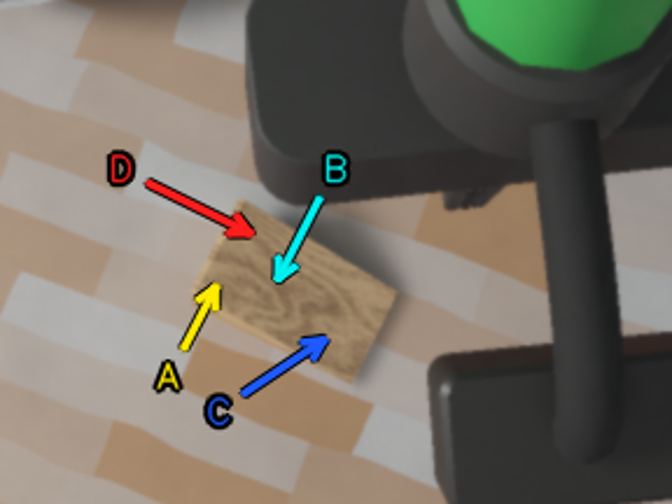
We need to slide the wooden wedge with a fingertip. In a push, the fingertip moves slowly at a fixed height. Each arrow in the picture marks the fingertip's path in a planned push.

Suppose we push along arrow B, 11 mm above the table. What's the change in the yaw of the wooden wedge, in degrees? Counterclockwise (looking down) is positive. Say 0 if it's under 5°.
0
